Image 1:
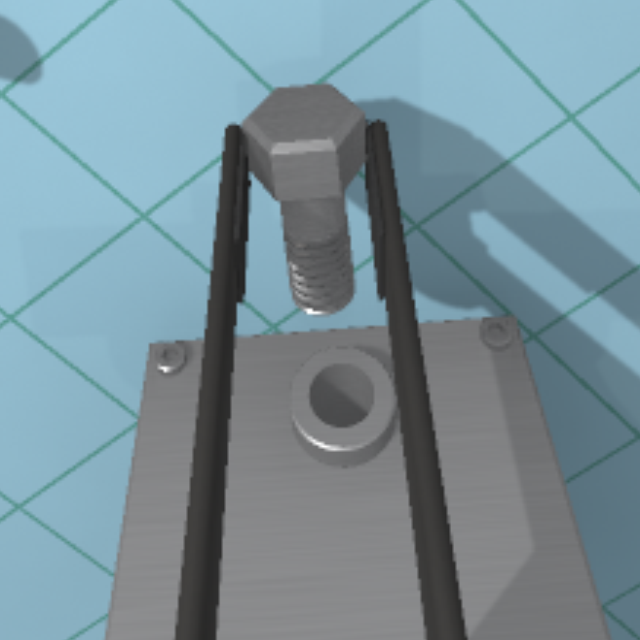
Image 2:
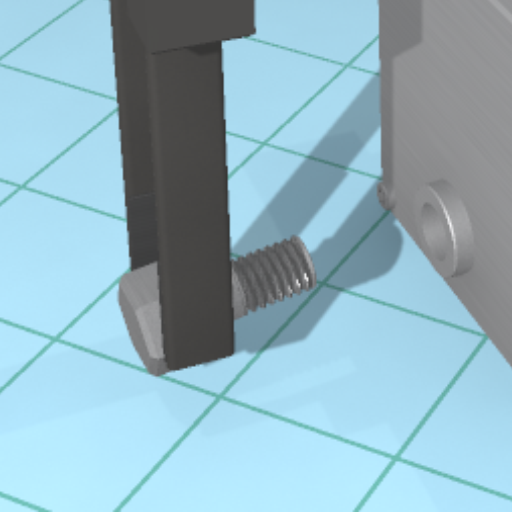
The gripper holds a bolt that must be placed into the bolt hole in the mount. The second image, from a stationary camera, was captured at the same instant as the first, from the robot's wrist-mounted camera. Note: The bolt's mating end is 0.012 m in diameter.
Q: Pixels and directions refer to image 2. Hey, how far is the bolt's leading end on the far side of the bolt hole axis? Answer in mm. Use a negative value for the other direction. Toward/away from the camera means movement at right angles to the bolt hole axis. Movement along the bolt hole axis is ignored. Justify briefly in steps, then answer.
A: Image 2: tip at (305, 261), bolt hole at (434, 231)
Image 1: tip at (323, 291), bolt hole at (341, 394)
Let g be the gap along the axis, d the offset away from image 2's camera, and s the offset downward in image 2
s ≈ -1.8 mm
In image 2 it looks 26.7 mm out along the axis: 0.94 g + 0.34 d = 26.7
In image 1 it looks -1.6 mm across the axis (right is positive): 0.78 d - 0.63 s = -1.6
Solving: g = 29.7 mm, d = -3.5 mm
So: -3.5
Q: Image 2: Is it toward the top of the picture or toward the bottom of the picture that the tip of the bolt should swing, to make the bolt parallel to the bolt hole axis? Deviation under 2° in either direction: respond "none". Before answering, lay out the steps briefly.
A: Tip at (305, 261)
30 mm back along its center line: (165, 316)
If it were straight, that would be at (162, 304)
The difference has a component of 12.2 px toward the bottom of the picture
At about 5.09 px/mm, that's 12.2 / 5.09 = 2.4 mm
Its tail end leans asin(2.4 / 30) = 5° that way, so its tip points toward the top of the picture
So: Down
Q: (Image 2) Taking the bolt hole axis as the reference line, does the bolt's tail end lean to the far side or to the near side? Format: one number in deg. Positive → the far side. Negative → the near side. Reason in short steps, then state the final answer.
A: If it were straight, the bolt would be seen about 74° from end-on
It's seen about 76° from end-on
Its tail end leans 76 - 74 = 2° to the far side, so its tip points to the near side
So: +2
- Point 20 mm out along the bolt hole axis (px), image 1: (334, 314)
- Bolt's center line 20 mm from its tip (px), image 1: (311, 194)
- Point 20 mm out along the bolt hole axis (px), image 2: (347, 258)
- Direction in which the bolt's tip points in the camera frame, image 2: [0.85, -0.31, 0.44]
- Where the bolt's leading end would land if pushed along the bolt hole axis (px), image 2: (437, 221)
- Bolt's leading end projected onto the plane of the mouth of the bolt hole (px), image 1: (335, 413)
